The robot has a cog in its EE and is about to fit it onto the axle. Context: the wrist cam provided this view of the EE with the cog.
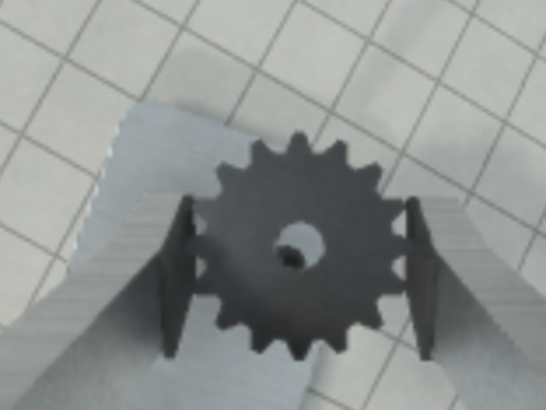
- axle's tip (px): [289, 265]
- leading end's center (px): [300, 245]
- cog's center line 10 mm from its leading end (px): [299, 246]
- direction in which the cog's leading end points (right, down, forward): [-0.02, 0.07, 1.00]
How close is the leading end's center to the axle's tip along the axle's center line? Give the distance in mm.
Can't tell exactly when looking along the axis: about 0 to 16 mm. A look from the side would settle it.
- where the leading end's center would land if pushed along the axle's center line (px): [288, 245]
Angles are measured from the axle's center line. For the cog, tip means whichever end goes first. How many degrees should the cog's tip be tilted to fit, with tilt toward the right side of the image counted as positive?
-13°
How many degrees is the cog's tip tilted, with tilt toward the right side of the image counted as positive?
13°
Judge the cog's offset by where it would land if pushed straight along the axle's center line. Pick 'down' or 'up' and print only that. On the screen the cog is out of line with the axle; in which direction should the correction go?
down
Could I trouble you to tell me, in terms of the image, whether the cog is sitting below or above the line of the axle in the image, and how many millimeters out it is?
Above, 4.0 mm
